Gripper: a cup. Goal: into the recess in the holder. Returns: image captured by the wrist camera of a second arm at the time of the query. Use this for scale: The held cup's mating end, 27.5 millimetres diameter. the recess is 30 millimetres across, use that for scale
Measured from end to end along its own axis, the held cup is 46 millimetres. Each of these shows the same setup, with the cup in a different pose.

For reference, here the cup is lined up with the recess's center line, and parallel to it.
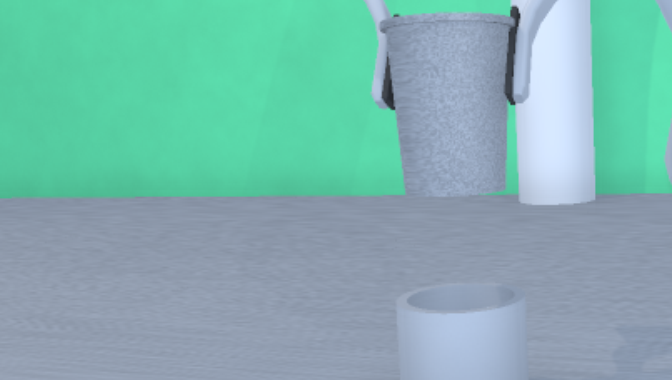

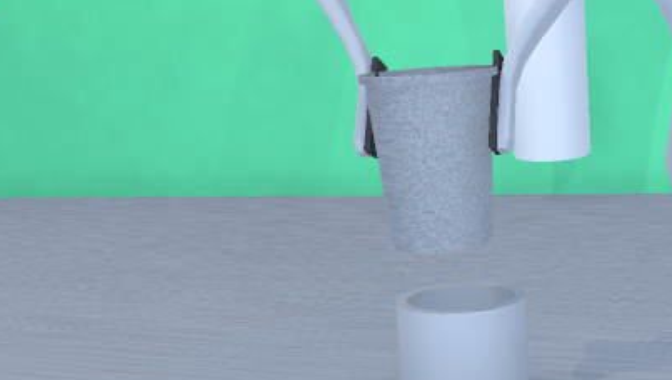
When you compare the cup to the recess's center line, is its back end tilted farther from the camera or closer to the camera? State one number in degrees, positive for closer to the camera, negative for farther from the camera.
7
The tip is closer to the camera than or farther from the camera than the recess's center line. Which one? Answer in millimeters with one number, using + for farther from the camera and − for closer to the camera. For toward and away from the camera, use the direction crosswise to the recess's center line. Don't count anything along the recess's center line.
-1.6
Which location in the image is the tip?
[443, 238]
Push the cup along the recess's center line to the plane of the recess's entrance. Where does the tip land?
[446, 298]

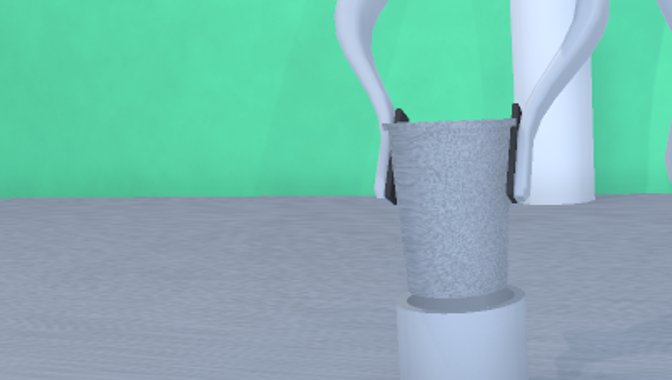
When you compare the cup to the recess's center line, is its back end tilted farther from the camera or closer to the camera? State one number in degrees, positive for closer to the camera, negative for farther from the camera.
0
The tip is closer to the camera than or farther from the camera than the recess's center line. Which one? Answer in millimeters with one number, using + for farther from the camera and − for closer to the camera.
-0.7
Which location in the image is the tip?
[457, 286]
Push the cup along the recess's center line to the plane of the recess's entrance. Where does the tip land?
[458, 297]

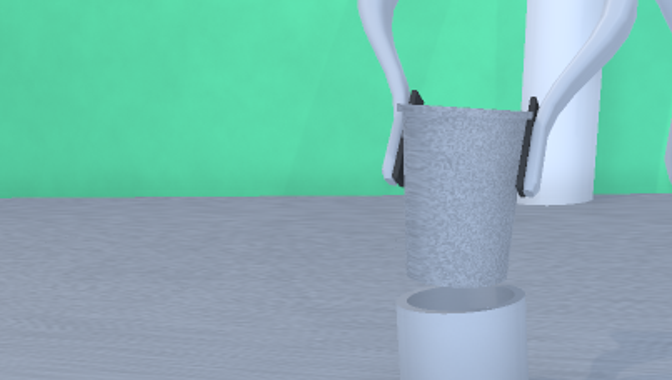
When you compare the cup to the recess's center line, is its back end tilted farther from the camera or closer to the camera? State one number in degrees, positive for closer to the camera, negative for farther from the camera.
1
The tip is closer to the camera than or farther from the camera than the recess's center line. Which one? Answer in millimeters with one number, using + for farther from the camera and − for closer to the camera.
-2.9
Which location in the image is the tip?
[456, 275]
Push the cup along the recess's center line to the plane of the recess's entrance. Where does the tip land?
[458, 299]

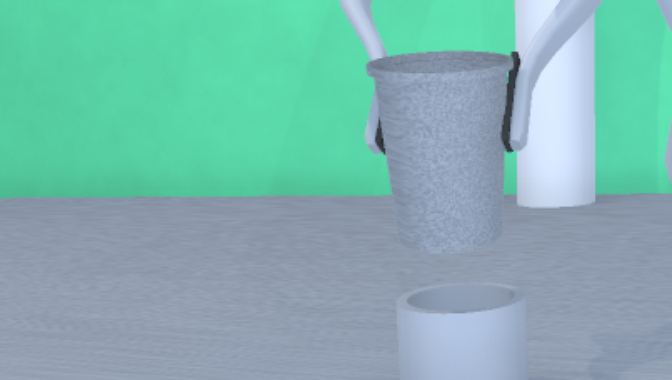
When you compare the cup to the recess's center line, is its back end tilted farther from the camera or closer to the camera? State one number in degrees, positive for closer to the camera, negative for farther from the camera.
13
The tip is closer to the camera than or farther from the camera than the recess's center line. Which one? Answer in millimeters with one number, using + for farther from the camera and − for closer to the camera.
-7.0
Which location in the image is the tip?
[450, 232]
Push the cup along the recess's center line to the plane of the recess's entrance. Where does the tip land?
[454, 303]

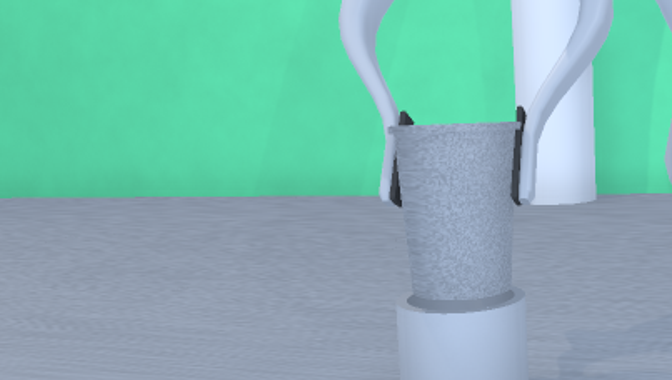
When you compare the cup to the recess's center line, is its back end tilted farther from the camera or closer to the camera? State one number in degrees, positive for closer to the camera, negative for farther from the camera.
0
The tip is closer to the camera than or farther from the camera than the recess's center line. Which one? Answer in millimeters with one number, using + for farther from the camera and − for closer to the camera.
-0.2
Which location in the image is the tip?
[462, 288]
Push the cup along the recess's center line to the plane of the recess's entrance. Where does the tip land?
[462, 296]

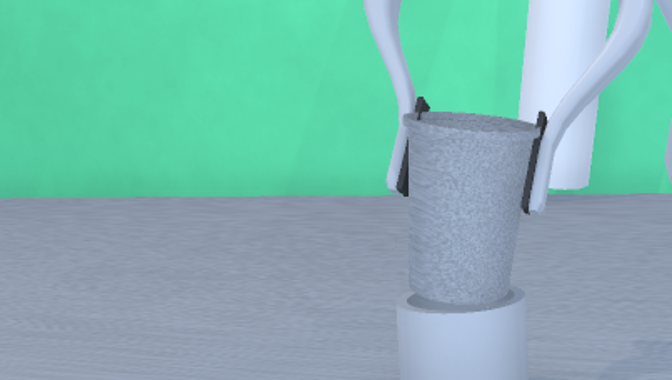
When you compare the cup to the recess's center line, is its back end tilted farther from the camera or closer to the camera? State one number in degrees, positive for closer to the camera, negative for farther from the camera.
7
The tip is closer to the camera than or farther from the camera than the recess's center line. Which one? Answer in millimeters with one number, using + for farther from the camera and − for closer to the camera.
-2.1
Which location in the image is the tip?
[458, 285]
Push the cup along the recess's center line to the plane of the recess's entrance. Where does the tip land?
[459, 298]

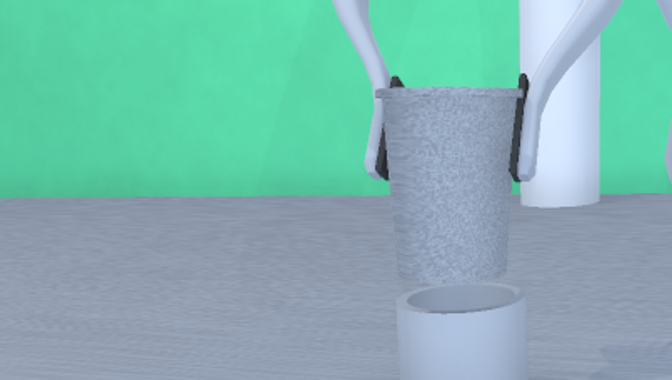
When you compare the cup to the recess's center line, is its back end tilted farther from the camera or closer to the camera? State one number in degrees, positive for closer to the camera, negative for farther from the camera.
0
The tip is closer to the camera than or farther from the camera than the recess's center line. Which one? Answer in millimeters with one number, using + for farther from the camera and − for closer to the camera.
-18.1
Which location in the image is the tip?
[452, 272]
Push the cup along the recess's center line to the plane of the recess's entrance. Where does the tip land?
[454, 313]
